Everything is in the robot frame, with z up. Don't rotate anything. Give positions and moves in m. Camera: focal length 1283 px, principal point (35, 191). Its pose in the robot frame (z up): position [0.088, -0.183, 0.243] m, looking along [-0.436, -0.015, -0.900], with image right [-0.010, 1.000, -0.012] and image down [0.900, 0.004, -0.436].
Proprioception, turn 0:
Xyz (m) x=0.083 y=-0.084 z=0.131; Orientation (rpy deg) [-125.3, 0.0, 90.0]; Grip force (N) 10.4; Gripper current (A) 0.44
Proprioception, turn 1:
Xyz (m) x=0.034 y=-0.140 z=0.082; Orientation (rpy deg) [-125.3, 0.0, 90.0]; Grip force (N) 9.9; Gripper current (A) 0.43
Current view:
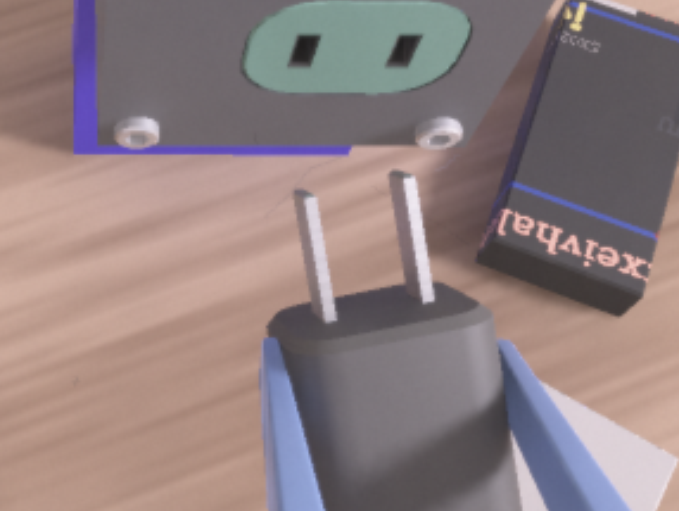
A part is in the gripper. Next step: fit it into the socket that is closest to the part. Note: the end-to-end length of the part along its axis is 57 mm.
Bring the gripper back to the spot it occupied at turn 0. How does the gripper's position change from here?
x=0.049 y=0.056 z=0.049
